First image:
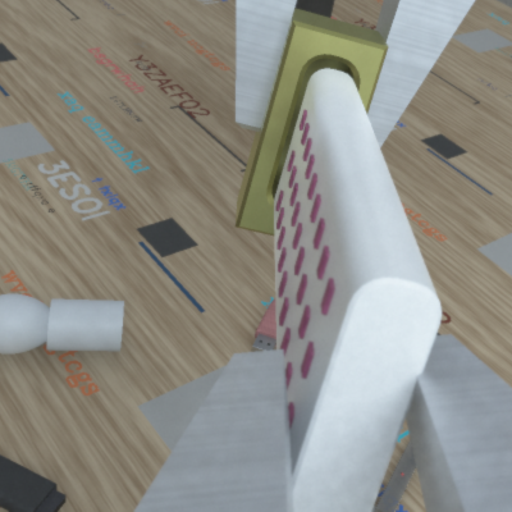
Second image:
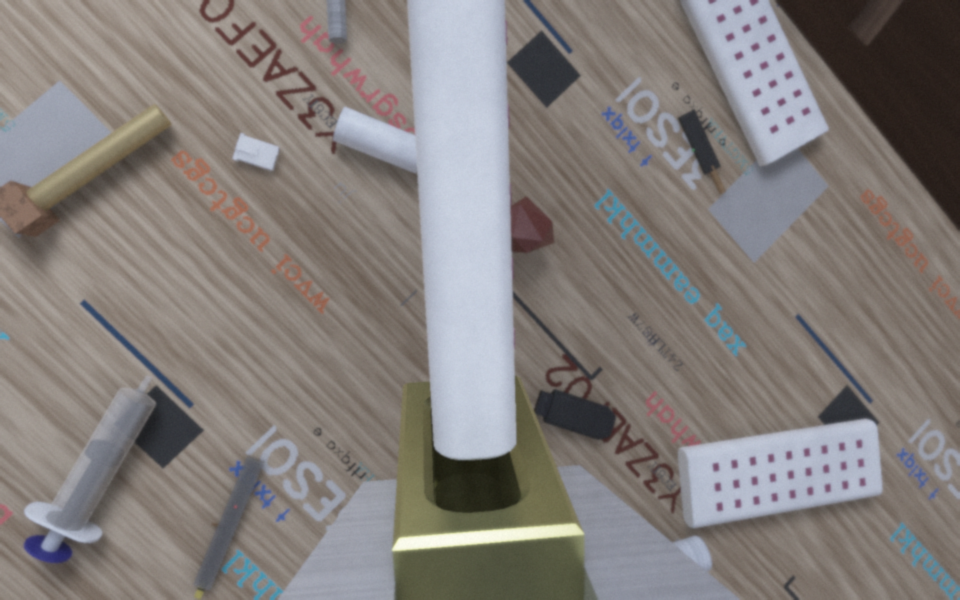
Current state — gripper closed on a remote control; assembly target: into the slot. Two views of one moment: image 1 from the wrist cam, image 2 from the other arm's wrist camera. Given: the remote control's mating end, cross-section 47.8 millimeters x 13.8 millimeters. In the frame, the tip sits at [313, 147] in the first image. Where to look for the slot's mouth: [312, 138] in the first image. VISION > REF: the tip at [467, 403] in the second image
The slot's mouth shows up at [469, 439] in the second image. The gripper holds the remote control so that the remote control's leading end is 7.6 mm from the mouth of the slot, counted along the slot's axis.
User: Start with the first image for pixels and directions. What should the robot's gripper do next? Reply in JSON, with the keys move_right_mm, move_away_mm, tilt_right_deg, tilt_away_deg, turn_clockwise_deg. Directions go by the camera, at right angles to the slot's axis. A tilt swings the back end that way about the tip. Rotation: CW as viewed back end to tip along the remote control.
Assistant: {"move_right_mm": 0.0, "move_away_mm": -0.1, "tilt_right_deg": 0, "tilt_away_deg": 0, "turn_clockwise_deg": 0}
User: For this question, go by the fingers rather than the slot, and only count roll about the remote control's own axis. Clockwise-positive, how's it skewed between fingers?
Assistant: +19°
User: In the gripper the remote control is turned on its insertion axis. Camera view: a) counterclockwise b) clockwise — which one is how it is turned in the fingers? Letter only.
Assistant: b
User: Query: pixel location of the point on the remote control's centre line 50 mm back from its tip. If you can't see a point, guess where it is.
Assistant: [325, 216]
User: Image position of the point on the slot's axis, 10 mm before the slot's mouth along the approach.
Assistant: [314, 149]
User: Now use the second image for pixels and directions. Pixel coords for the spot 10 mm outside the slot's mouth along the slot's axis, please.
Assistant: [467, 391]
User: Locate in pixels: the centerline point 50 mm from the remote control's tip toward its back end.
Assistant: [455, 137]
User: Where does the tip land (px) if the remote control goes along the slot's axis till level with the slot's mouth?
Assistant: [469, 438]
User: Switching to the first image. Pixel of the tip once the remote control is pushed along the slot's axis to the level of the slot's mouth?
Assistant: [312, 139]
